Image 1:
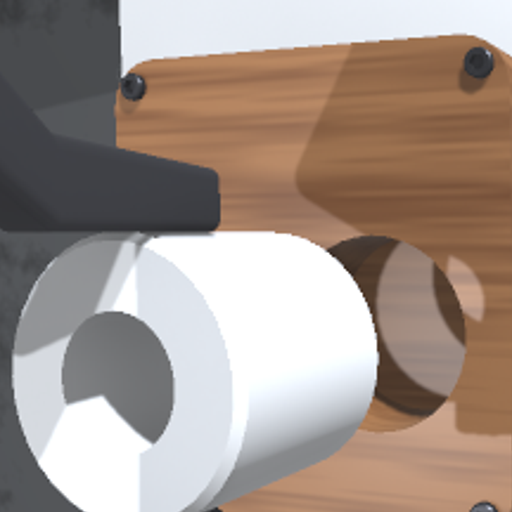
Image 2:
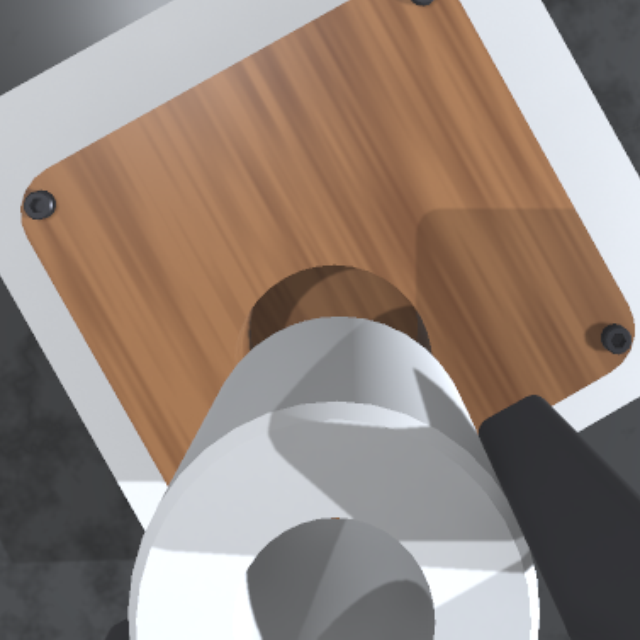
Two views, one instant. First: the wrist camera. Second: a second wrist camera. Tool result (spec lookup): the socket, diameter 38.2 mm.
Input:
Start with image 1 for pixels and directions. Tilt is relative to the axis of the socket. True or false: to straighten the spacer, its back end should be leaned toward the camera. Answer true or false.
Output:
true

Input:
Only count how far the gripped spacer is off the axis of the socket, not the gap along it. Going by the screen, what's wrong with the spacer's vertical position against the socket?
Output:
It's high

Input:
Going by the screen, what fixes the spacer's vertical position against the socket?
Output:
Bring it lower
